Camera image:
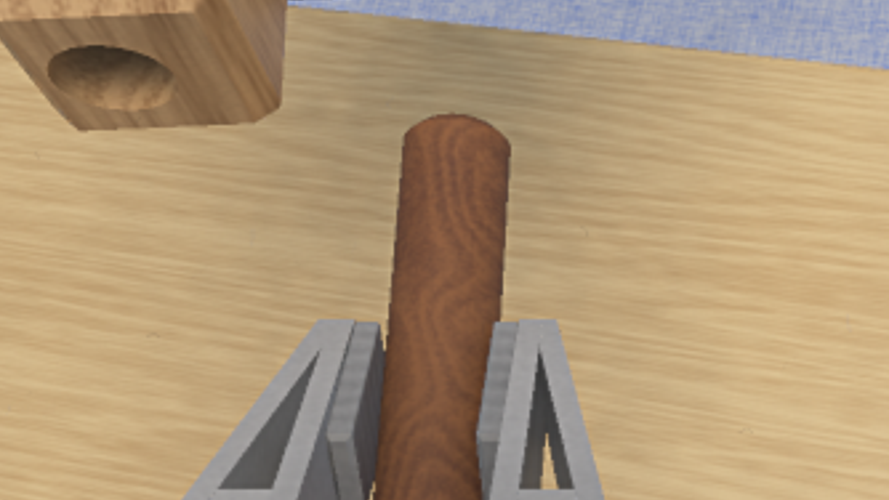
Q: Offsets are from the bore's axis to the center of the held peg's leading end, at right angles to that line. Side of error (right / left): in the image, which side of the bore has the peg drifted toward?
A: Right
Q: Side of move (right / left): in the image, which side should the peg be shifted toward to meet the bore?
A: Left
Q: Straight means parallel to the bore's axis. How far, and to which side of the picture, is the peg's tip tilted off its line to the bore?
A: 3° to the right
